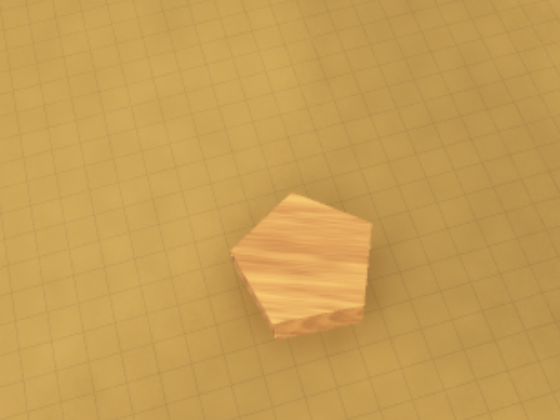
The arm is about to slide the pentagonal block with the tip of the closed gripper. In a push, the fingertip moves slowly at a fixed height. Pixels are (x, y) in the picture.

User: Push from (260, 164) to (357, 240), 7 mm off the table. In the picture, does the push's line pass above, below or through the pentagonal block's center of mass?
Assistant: Above it

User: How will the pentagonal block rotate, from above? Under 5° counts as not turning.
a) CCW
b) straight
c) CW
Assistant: c
